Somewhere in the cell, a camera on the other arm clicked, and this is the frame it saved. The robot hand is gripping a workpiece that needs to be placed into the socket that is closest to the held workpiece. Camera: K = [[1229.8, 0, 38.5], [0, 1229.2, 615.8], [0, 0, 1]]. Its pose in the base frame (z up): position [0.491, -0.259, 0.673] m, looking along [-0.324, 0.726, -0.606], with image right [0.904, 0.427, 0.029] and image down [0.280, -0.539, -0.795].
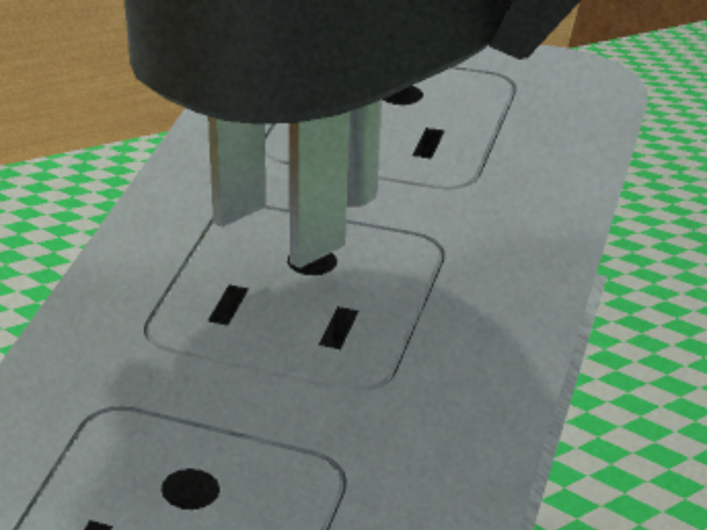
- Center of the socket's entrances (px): [296, 289]
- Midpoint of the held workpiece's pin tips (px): [313, 219]
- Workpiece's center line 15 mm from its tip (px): [315, 80]
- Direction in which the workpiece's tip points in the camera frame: [0.14, 0.71, 0.69]
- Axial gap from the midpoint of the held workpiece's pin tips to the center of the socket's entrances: 8.1 mm
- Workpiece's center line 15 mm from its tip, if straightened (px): [328, 86]
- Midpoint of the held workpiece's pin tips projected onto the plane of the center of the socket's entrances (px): [307, 282]
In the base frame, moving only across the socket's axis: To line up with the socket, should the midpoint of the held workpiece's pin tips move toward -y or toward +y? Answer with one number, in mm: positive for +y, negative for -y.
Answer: -1.7
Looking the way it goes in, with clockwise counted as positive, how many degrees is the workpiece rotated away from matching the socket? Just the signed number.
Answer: +32
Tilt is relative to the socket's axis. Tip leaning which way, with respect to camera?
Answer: Toward the camera.
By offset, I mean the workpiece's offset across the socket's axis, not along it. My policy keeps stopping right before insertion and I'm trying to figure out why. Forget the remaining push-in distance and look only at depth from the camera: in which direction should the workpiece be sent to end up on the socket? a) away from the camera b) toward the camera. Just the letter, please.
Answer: b
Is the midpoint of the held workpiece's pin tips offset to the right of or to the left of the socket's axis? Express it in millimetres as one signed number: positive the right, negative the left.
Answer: 1.1
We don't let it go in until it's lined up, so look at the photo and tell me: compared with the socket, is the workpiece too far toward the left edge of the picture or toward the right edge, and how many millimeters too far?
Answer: Toward the right edge, 1.1 mm
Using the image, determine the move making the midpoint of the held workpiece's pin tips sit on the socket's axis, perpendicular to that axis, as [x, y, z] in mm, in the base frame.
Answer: [-0.7, -1.7, -0.4]
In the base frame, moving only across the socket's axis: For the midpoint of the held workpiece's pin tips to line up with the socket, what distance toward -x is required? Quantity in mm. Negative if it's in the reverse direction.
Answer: 0.7
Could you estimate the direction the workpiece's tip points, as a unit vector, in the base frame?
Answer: [0.10, 0.19, -0.98]
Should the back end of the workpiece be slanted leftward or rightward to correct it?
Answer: It should be slanted rightward.
